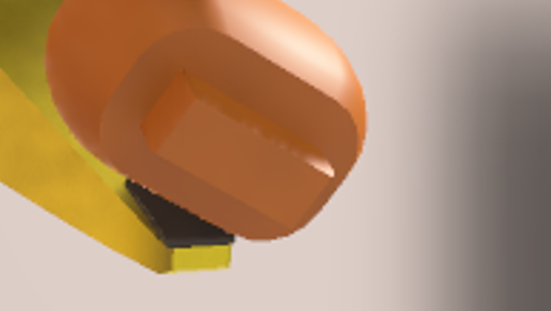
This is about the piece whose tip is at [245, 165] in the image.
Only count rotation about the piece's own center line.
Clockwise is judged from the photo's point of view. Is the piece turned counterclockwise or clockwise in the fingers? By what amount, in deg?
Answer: Clockwise, 31°
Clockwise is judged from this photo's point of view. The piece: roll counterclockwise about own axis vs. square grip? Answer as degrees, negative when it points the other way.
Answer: -31
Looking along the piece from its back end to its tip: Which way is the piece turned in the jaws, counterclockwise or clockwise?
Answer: Counterclockwise
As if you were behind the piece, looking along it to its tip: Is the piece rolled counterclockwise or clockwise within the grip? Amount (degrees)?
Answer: Counterclockwise, 31°
